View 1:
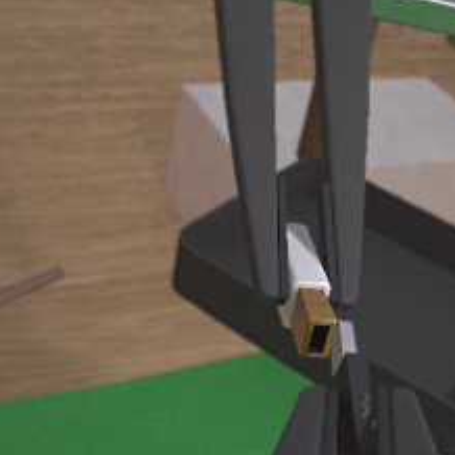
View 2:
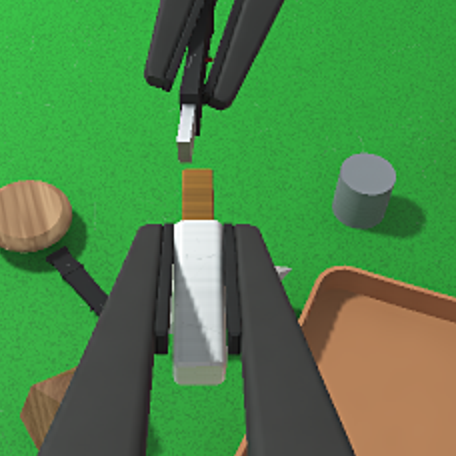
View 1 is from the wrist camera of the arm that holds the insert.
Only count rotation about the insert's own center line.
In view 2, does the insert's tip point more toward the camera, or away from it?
Toward

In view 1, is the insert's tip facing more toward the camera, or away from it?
Away
